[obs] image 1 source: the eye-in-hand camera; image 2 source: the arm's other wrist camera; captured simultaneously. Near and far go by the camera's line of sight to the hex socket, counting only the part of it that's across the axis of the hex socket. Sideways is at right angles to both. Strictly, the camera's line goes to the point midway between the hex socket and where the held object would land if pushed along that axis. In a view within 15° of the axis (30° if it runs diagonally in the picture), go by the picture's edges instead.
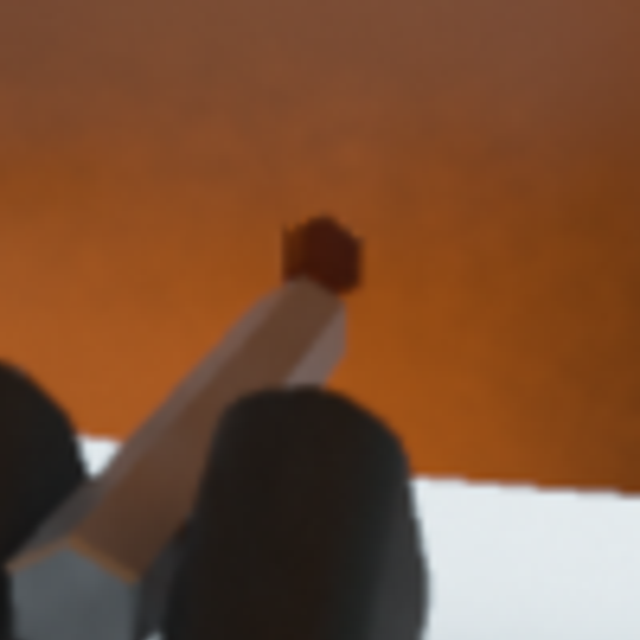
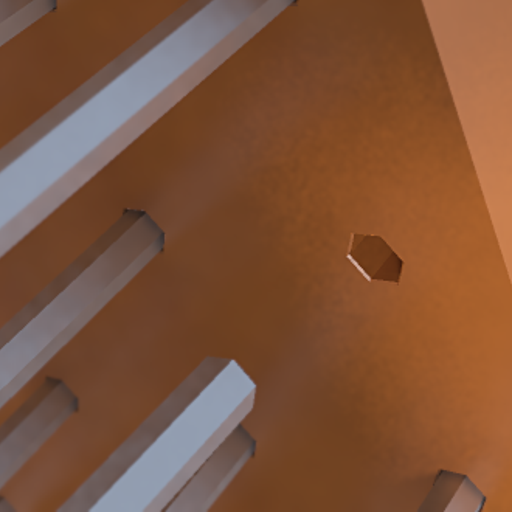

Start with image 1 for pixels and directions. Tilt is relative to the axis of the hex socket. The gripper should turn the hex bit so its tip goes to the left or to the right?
So the tip goes to the right.
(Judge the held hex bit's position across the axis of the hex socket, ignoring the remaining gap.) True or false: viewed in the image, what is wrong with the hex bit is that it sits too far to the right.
True
